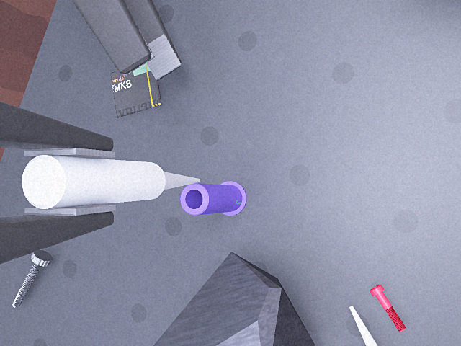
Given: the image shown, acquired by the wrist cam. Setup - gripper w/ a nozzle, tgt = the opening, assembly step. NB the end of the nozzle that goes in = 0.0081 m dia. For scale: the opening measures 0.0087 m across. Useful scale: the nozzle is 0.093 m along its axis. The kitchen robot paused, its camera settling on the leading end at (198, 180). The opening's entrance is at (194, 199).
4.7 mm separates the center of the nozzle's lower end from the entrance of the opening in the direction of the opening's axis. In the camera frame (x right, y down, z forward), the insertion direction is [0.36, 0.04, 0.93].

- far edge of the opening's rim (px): (185, 199)
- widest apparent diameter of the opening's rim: 20 px
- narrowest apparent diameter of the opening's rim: 17 px
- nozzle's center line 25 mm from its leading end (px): (172, 180)
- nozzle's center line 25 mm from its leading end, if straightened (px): (169, 178)
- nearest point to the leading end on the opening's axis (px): (189, 199)
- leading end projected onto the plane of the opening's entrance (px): (203, 180)
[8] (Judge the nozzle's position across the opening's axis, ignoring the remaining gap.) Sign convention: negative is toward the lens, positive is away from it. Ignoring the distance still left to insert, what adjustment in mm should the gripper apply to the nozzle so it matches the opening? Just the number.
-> 4.2
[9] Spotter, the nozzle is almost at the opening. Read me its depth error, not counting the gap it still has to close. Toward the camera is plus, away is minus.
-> +4.2 mm
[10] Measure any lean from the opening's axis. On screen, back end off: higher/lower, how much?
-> Lower, 2°
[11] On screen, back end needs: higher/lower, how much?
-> Higher, 2°
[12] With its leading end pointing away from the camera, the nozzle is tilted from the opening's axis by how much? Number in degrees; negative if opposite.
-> 2
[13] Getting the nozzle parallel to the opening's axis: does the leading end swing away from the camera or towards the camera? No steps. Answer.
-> towards
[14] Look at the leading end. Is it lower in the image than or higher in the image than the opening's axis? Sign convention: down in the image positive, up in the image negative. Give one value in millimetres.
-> -8.2
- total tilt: 3°
